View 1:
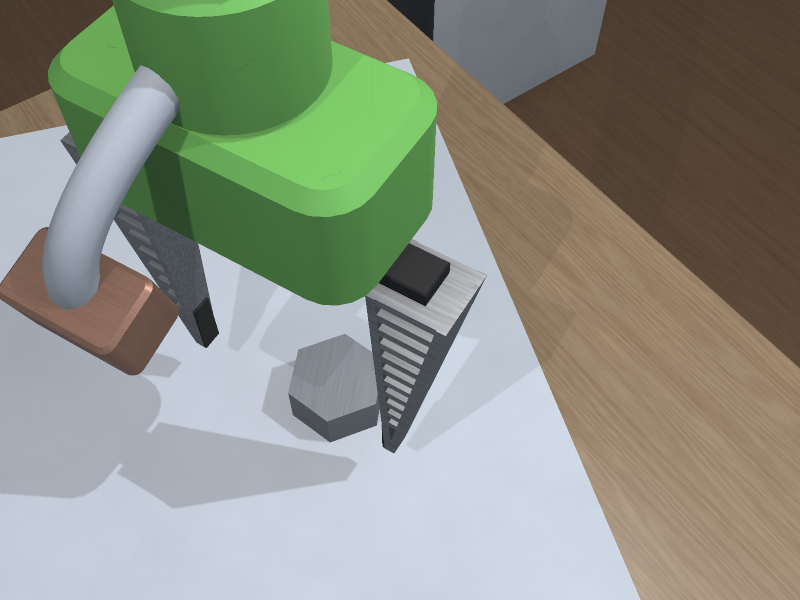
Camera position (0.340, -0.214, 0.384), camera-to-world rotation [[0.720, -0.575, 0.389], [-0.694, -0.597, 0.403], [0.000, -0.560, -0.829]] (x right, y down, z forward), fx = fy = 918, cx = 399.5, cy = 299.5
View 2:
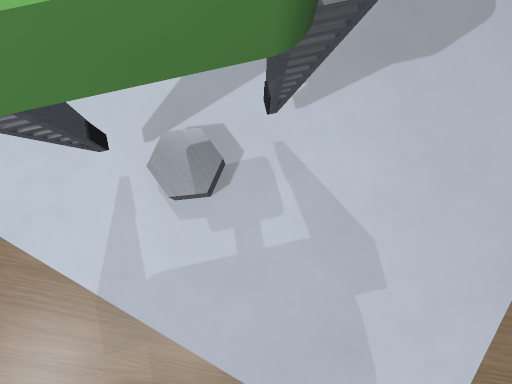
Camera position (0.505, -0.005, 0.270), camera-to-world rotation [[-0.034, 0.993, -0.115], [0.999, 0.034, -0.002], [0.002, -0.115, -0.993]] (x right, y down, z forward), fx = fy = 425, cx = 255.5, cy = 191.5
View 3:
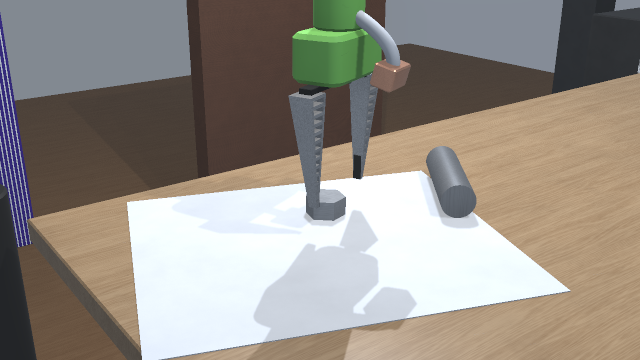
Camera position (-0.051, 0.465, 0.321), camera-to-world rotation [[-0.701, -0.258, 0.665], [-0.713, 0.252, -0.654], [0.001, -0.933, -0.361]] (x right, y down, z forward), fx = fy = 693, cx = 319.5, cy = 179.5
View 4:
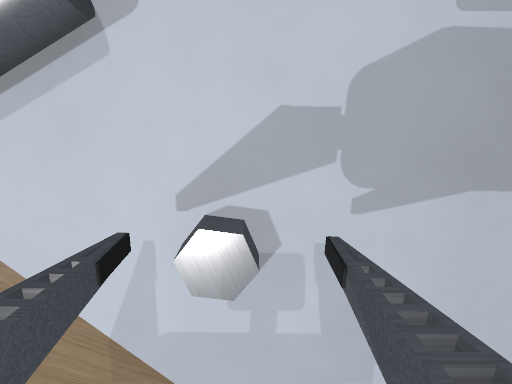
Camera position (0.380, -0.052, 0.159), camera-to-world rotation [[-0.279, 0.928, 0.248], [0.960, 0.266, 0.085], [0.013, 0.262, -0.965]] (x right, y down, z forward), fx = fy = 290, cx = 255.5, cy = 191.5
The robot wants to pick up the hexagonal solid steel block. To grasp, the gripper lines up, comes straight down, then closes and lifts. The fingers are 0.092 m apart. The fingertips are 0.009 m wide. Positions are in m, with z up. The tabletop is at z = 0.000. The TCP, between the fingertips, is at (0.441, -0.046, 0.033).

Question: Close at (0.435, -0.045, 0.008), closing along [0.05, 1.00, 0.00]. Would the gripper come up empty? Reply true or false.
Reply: true
